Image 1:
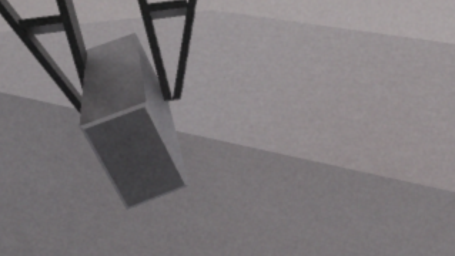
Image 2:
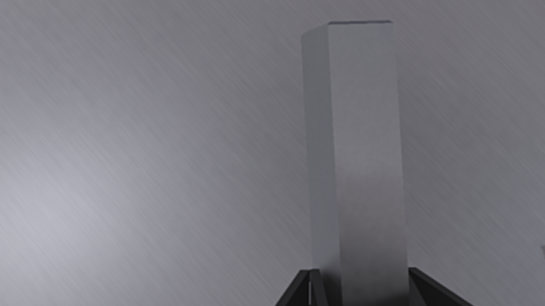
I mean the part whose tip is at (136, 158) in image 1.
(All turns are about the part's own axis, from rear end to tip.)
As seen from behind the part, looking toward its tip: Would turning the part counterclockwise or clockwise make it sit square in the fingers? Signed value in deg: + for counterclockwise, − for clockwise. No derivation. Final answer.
11
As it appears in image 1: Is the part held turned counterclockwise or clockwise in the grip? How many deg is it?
11 deg counterclockwise
